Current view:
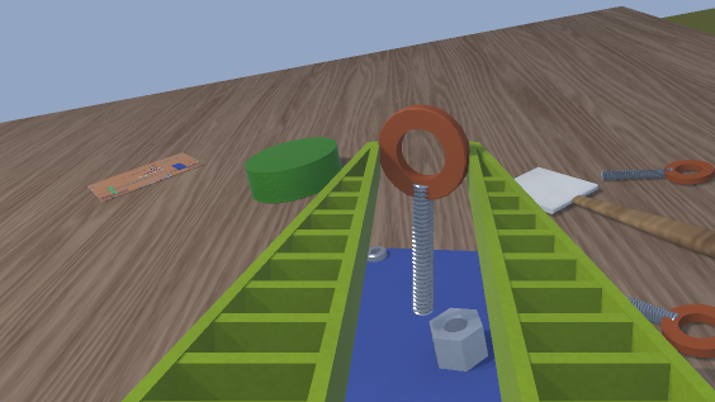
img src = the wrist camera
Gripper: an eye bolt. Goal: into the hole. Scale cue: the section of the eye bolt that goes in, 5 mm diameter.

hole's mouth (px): (455,323)
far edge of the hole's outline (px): (453,316)
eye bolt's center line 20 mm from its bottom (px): (423,231)
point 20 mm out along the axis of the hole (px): (440,245)
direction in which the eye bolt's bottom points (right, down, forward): [0.00, 0.98, 0.19]
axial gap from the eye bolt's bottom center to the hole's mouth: 4.6 mm
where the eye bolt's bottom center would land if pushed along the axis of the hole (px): (426,327)
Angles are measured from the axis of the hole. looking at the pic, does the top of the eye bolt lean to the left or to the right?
right
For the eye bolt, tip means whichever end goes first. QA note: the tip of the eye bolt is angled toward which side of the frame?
Left
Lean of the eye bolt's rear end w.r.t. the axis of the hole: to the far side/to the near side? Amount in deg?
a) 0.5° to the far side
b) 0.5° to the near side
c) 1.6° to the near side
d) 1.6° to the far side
c
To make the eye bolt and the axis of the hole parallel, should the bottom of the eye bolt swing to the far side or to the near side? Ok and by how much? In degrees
near side, 1.6°
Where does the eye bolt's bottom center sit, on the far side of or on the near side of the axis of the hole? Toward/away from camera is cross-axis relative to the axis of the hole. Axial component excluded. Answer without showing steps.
far side
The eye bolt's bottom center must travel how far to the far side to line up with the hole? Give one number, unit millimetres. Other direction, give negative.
-0.9
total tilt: 10.4°
